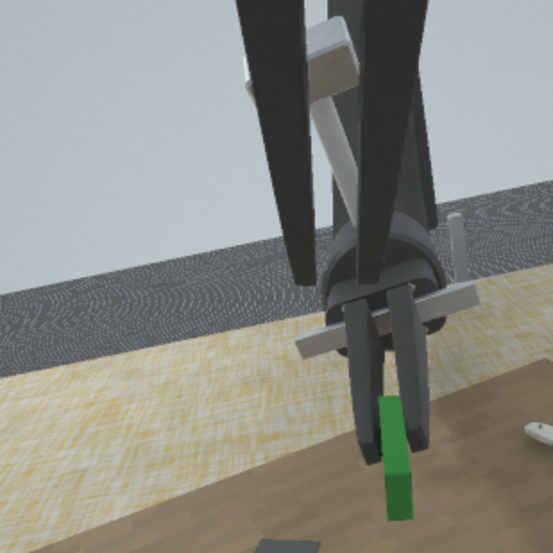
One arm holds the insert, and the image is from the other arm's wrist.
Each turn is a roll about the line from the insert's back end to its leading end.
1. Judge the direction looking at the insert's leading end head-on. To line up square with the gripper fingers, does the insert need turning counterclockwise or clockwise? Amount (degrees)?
counterclockwise, 14°
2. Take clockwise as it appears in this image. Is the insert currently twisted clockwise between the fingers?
yes
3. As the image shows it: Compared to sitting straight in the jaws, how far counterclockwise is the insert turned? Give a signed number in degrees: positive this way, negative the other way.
-14
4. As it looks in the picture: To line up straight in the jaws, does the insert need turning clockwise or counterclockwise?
counterclockwise
